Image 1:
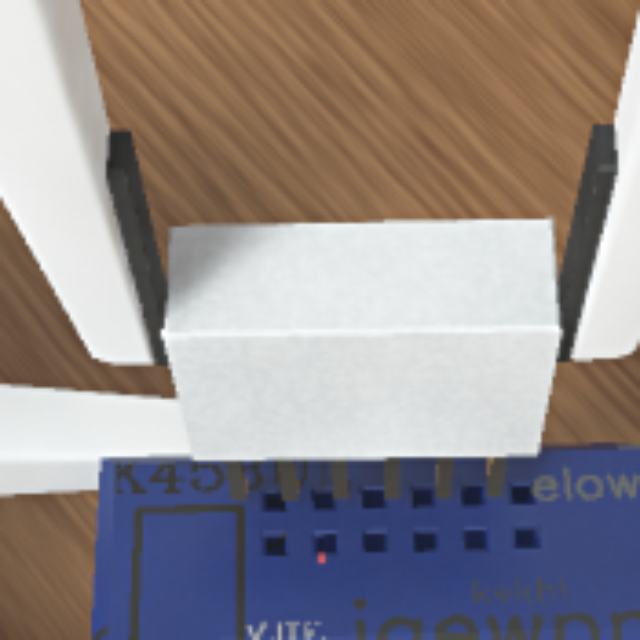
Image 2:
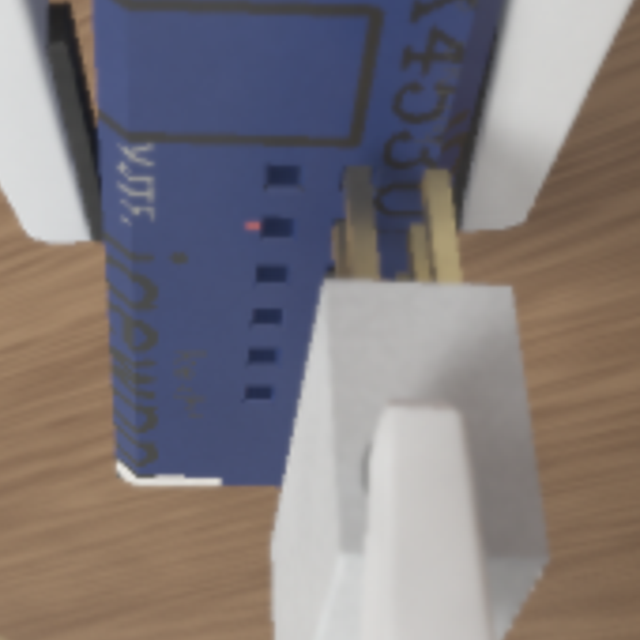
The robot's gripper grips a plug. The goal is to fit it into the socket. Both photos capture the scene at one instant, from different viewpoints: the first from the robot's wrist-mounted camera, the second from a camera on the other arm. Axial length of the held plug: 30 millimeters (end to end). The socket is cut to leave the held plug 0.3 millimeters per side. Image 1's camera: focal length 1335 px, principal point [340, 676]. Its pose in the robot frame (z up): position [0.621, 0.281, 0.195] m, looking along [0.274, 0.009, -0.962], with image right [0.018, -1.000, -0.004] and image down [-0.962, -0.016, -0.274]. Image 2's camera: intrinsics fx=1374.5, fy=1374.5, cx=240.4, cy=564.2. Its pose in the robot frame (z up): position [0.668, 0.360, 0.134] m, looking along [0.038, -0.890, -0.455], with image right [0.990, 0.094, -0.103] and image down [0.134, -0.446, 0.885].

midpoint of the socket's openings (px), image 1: [400, 518]
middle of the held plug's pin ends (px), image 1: [366, 471]
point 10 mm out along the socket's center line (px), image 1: [402, 465]
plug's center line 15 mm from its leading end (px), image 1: [364, 383]
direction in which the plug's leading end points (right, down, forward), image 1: [0.03, 0.39, 0.92]
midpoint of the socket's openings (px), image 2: [304, 299]
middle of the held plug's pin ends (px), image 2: [364, 302]
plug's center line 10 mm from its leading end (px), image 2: [373, 416]
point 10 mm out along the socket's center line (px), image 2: [310, 409]
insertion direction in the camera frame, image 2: [-0.02, -0.89, 0.46]
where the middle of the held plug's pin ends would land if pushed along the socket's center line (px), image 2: [362, 271]
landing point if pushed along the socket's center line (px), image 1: [366, 485]
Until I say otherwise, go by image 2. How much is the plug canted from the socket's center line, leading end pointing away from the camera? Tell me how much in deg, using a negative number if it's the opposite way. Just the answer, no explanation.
1
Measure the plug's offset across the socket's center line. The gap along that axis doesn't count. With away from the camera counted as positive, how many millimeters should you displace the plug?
2.7 mm
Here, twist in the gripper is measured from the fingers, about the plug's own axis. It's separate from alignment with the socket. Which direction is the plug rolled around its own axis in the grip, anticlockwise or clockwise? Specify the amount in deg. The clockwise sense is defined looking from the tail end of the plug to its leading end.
0°
